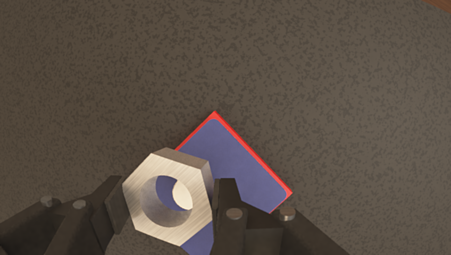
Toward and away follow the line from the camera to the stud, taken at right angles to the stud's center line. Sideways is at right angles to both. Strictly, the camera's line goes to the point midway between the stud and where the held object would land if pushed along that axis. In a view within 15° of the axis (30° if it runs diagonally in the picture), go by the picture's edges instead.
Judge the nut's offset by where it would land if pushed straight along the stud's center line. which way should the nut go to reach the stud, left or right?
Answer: right
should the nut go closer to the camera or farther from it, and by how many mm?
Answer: farther from the camera, 10.4 mm
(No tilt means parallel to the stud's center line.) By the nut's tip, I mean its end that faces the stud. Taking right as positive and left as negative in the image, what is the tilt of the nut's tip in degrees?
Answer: 3°
